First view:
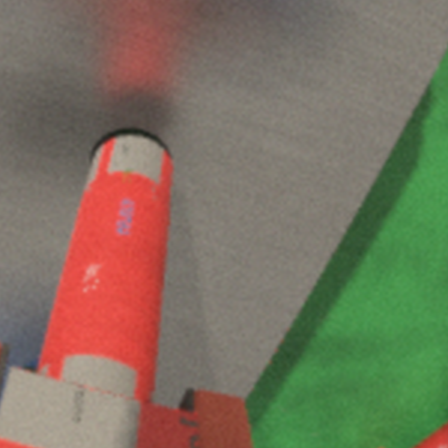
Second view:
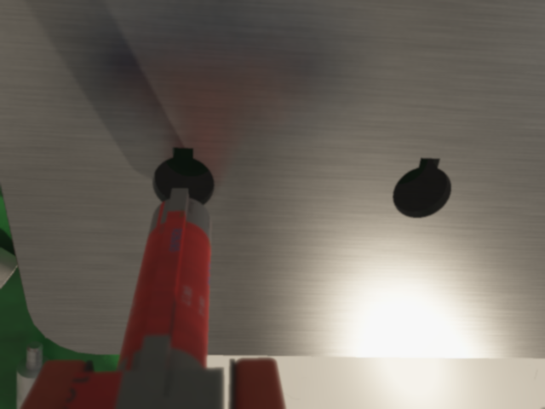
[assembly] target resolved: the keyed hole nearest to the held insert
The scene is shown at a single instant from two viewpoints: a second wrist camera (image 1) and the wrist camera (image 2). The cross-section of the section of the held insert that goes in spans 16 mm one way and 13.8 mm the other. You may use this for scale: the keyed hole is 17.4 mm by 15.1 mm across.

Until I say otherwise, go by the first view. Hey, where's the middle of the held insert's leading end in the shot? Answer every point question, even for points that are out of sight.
(133, 170)
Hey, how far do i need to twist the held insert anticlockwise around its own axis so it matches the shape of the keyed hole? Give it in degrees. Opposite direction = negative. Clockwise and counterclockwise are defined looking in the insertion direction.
-2
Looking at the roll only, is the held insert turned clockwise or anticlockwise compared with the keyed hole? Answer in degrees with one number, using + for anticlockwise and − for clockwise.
2
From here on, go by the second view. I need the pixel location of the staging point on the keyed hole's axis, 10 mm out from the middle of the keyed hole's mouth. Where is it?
(179, 204)
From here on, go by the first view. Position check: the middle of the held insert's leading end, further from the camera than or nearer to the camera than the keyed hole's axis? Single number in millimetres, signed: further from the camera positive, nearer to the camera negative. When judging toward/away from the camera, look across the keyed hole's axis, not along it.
-4.8
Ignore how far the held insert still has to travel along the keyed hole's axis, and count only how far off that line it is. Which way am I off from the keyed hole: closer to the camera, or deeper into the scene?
Closer to the camera.
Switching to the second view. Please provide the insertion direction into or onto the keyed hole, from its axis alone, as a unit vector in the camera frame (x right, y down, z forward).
[-0.05, -0.50, 0.86]
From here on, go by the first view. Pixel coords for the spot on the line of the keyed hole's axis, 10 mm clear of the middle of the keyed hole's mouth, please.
(127, 195)
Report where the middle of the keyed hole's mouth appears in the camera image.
(130, 165)
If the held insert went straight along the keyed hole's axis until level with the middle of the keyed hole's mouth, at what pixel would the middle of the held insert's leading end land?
(136, 142)
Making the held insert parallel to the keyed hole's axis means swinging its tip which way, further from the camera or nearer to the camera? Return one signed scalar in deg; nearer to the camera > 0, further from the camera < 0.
-1
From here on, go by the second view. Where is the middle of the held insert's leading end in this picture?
(182, 222)
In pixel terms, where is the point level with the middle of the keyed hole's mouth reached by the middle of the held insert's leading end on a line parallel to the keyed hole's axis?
(185, 201)
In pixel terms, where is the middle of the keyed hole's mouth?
(183, 184)
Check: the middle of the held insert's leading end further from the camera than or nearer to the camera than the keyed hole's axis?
further
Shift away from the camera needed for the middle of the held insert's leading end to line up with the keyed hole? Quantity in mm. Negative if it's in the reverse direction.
-4.7
